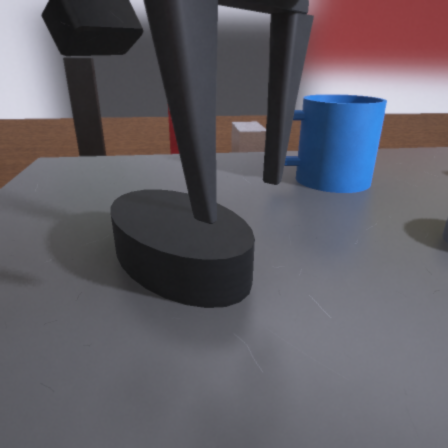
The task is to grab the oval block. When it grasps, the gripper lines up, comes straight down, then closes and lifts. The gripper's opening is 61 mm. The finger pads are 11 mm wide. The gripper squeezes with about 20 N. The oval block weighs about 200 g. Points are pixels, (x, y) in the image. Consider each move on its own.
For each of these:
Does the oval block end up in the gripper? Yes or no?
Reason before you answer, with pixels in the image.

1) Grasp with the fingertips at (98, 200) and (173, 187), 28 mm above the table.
Way in: clear.
The fingers overlap it by 4 mm from their tips.
They only catch its edge, so the first finger pushes it aside.
Answer: No

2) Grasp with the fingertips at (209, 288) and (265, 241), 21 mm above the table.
Way in: clear.
The fingers overlap it by 11 mm from their tips.
They meet a corner or a slope.
That's too steep for friction to hold.
Answer: No
